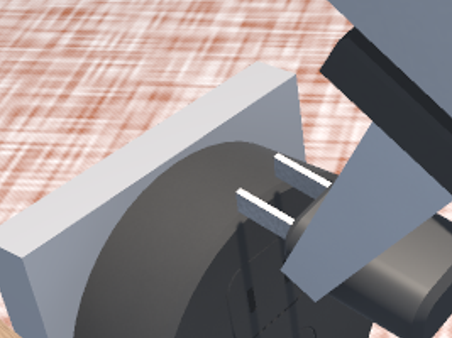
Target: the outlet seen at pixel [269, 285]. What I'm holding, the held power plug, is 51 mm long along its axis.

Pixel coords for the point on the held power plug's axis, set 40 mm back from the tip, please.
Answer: (408, 269)
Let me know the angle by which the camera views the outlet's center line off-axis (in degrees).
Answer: 56°
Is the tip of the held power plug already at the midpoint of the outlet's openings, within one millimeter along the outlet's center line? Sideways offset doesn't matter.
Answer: yes
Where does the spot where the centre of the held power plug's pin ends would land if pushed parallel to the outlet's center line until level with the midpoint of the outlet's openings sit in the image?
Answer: (254, 180)
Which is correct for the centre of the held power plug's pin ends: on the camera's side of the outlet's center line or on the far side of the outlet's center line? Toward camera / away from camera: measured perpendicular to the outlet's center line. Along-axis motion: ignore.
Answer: camera's side
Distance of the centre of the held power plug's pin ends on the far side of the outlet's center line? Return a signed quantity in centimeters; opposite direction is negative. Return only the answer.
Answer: -2.18
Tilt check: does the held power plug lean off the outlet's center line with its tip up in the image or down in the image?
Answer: up
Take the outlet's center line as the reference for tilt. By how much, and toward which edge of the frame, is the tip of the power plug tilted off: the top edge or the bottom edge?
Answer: 7° toward the top edge
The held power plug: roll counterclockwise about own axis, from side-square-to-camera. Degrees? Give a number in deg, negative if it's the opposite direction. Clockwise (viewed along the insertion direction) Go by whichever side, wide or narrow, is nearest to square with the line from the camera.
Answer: -33
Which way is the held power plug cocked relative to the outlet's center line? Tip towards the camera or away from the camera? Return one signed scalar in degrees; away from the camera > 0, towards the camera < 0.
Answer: -9
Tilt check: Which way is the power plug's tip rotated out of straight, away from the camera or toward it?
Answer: The tip is rotated 9° toward the camera.
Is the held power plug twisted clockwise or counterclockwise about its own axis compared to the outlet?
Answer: counterclockwise
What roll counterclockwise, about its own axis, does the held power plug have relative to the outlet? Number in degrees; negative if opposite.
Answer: 8
